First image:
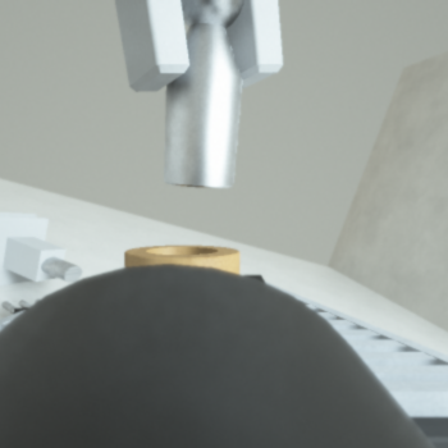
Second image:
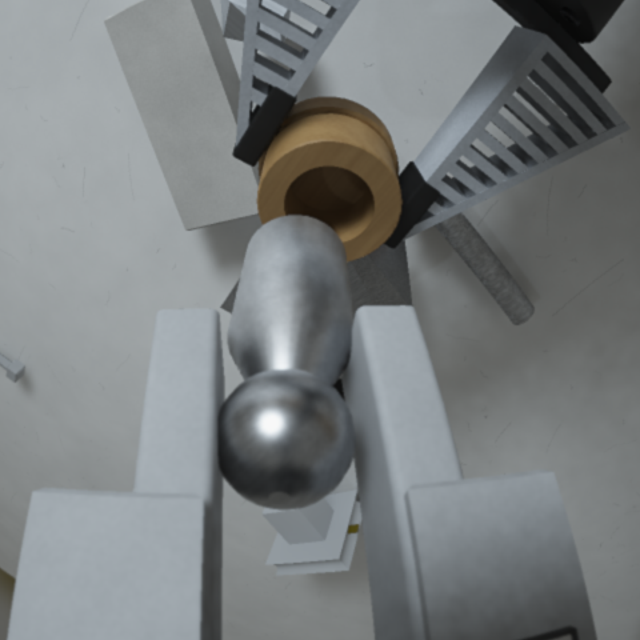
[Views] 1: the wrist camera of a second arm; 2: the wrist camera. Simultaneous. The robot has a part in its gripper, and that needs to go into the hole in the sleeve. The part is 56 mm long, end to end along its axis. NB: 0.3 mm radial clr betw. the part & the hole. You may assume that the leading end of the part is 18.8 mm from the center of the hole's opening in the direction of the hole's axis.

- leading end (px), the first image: (198, 184)
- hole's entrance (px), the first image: (182, 250)
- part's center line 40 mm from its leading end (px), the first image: (207, 22)
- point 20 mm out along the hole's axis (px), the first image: (181, 178)
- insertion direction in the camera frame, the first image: [0.00, 0.97, 0.24]
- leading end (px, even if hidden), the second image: (296, 260)
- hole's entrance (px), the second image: (329, 206)
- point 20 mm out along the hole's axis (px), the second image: (329, 258)
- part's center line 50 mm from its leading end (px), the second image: (282, 459)
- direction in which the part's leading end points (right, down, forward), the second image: [0.12, -0.61, 0.79]
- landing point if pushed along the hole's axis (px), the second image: (300, 211)
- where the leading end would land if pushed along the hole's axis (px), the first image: (198, 248)
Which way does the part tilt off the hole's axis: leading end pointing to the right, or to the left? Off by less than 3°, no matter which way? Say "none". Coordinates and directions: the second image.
none
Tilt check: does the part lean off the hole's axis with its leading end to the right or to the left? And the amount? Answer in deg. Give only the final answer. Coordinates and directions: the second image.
left, 1.3°
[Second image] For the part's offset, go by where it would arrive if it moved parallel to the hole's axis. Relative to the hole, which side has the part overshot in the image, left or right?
Left
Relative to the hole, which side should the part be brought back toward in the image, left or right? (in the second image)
Right
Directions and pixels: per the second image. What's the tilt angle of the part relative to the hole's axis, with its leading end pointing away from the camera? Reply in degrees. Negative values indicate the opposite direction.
7.8
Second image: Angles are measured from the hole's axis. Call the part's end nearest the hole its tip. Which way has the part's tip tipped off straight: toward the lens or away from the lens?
Away from the lens, by 7.8°.
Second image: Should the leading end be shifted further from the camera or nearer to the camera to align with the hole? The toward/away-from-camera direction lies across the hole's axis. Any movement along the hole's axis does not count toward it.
nearer
